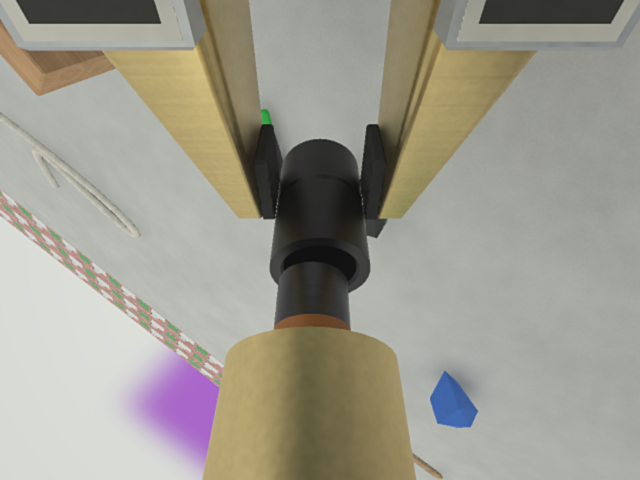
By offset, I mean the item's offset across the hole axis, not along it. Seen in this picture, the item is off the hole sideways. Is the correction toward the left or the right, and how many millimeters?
Toward the right, 1.2 mm

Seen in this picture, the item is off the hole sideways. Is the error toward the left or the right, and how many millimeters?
Toward the left, 1.2 mm

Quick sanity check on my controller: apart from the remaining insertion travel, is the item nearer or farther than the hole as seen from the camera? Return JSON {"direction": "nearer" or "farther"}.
{"direction": "nearer"}

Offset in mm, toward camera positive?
2.2 mm

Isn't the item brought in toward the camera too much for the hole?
Yes
